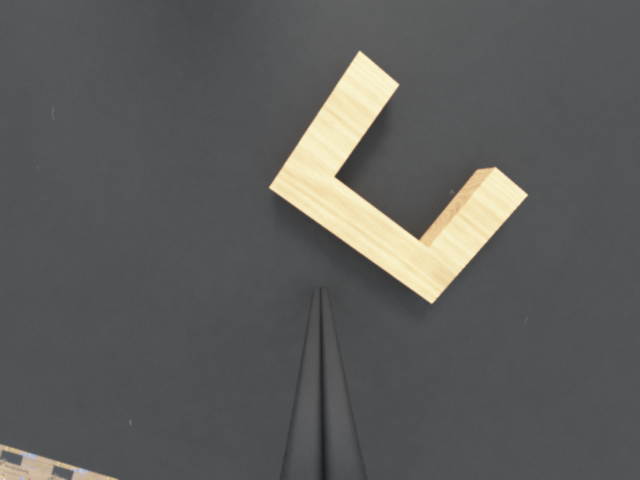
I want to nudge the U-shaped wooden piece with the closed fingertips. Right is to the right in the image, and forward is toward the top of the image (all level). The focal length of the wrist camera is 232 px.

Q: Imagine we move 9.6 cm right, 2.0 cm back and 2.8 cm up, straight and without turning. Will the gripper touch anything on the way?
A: No.

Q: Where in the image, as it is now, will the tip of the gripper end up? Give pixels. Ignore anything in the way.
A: (527, 359)

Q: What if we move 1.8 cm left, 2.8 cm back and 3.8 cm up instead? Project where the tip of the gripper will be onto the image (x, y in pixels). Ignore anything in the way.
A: (279, 395)

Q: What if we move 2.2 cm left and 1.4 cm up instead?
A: (275, 307)

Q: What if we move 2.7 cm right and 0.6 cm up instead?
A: (371, 298)

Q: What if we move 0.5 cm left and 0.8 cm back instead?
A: (311, 307)
